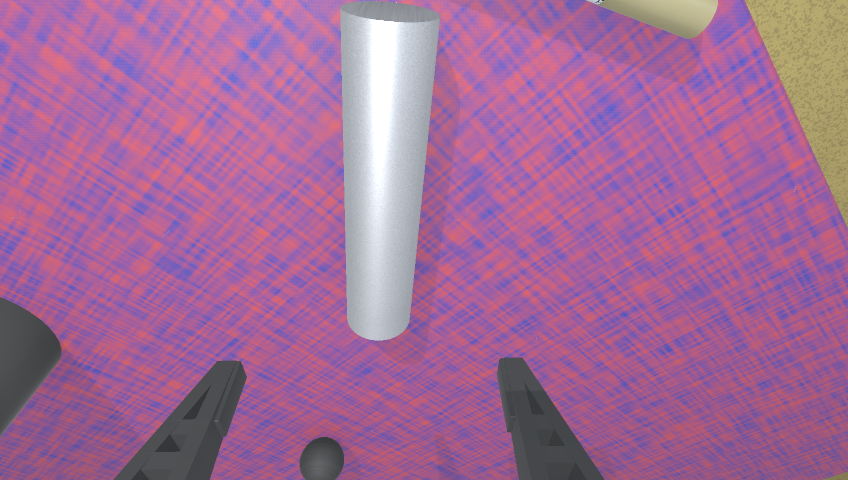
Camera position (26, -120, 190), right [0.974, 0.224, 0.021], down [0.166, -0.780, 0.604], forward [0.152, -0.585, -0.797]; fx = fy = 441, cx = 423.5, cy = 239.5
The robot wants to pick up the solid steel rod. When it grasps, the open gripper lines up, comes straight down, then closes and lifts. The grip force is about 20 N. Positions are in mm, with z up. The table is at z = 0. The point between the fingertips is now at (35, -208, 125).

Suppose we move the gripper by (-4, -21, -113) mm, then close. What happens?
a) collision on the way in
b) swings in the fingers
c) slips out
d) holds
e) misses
d
